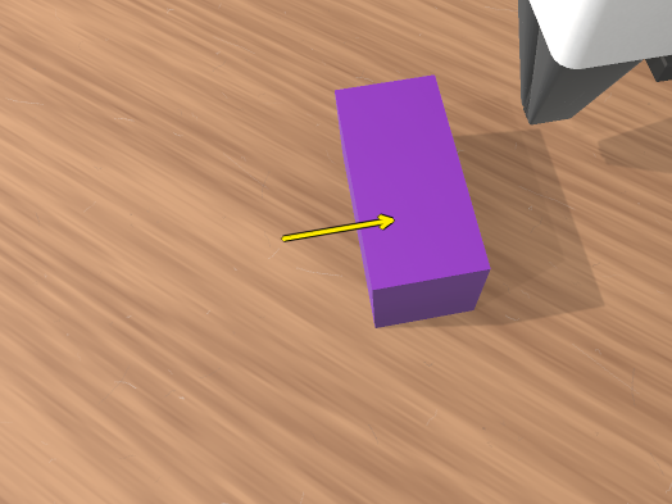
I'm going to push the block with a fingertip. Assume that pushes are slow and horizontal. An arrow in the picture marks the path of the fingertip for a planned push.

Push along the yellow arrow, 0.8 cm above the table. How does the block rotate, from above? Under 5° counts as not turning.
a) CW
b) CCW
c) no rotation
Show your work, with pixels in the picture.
The push goes from (284, 238) to (391, 220).
In the picture, it goes mostly right.
The center of mass is at (404, 201). Projected to the push's height, it's at (404, 216).
The push's line passes through the center of mass.
Pushing right, through the center of mass, slides it with almost no turn.
Answer: c
